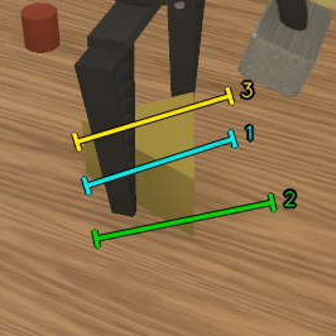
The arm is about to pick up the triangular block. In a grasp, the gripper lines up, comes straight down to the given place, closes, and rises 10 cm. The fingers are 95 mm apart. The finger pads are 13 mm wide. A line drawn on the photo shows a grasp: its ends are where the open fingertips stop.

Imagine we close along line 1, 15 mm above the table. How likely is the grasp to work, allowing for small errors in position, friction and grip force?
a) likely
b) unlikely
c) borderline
a
